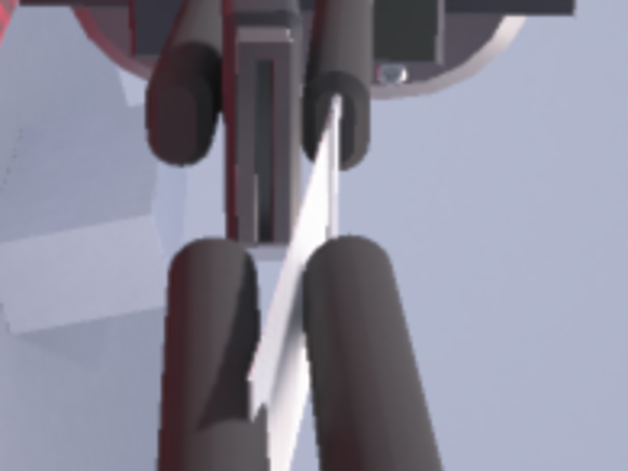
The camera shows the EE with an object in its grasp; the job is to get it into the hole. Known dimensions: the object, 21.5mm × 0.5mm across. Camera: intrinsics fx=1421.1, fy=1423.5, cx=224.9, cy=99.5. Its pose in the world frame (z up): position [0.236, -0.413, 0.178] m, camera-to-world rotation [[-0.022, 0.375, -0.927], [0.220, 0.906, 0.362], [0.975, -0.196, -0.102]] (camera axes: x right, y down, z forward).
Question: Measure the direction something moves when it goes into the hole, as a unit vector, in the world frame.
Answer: [-1.00, 0.00, -0.03]
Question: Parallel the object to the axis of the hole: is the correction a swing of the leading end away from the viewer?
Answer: No
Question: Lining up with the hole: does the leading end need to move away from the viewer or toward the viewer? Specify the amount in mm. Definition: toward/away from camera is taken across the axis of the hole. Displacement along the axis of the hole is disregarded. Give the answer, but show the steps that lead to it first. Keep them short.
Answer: Leading end at (335, 186), hole at (264, 154)
Gap along the axis ≈ 4.1 mm
Pushed straight in, it lands at (332, 170)
Its miss has a component of 25.0 px away from the viewer
Scale that way ≈ 8.07 px/mm
Offset = 25.0 / 8.07 = 3.1 mm
=> Toward, 3.1 mm
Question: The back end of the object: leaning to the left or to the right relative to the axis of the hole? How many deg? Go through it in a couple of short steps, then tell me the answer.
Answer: Leading end at (335, 186)
30 mm back along its center line: (298, 322)
If it were straight, that would be at (362, 326)
The difference has a component of 62.2 px to the left
At about 10.96 px/mm, that's 62.2 / 10.96 = 5.7 mm
Its back end leans asin(5.7 / 30) = 11° that way, so its leading end points to the right
=> Left, 11°
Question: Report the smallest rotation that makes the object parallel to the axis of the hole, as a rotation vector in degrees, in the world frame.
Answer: [0, -11, 3]
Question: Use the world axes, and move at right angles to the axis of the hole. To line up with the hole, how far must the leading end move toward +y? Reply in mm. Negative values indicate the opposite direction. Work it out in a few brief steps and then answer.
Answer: Move to the right ≈ -7.3 mm, along [-0.03, 0.07, 1.00]
Move away from the viewer ≈ -3.1 mm, along [0.00, 1.00, -0.07]
y: -7.3 × 0.07 + -3.1 × 1.0 = -3.6 mm
=> -3.6
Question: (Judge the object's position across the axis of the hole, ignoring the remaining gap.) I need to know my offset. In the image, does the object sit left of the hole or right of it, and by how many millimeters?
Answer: Right of it, 7.3 mm
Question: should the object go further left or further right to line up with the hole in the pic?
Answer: further left
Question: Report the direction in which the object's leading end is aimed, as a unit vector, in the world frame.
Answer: [-0.99, 0.04, 0.15]
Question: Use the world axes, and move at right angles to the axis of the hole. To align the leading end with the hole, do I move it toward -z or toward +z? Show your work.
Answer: Move to the right ≈ -7.3 mm, along [-0.03, 0.07, 1.00]
Move away from the viewer ≈ -3.1 mm, along [0.00, 1.00, -0.07]
z: -7.3 × 1.0 + -3.1 × -0.07 = -7.1 mm
=> -z
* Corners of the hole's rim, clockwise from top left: (256, 60), (271, 60), (272, 244), (257, 244)
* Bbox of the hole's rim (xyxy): [256, 60, 272, 244]
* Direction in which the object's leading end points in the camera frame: [0.18, -0.36, 0.91]
